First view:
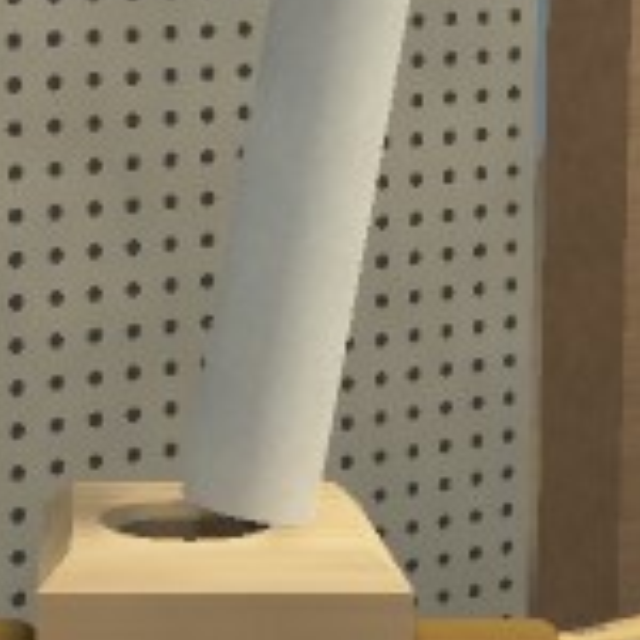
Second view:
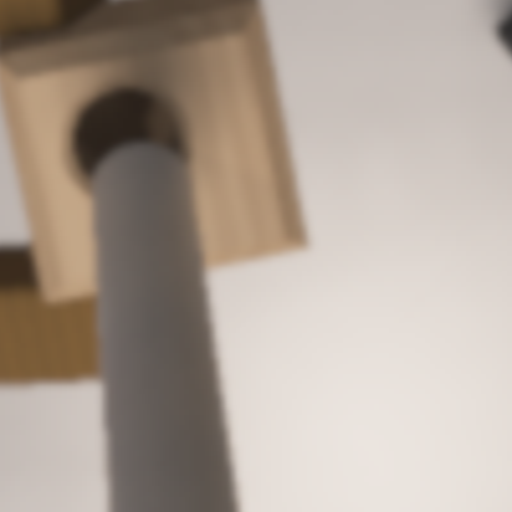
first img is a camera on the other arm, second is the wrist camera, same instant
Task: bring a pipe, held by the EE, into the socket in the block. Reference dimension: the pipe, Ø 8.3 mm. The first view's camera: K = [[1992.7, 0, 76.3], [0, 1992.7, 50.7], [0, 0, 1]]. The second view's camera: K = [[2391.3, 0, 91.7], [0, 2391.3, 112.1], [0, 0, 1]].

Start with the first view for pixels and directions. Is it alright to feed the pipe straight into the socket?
No. Tilt the pipe's tail end 10.2 deg left, pivoting on its tip. Shift the pipe 3.8 mm left and 0.8 mm closer to the camera. Then push it straight in.
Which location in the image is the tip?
(247, 503)
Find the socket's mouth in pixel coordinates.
(184, 519)
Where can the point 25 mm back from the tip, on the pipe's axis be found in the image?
(320, 101)
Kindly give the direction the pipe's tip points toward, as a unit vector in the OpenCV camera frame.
[-0.18, 0.98, 0.03]
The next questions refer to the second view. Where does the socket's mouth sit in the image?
(126, 143)
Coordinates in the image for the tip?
(142, 190)
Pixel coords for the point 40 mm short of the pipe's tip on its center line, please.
(169, 458)
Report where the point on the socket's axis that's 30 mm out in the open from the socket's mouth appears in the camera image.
(141, 252)
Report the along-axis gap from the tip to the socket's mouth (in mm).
0.9 mm
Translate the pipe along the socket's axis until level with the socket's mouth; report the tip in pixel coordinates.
(142, 187)
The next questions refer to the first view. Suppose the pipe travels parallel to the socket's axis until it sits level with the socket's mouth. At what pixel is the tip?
(247, 517)
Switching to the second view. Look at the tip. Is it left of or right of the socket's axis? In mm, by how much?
Right, 1.3 mm
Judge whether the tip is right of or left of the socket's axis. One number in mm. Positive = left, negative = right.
-1.3
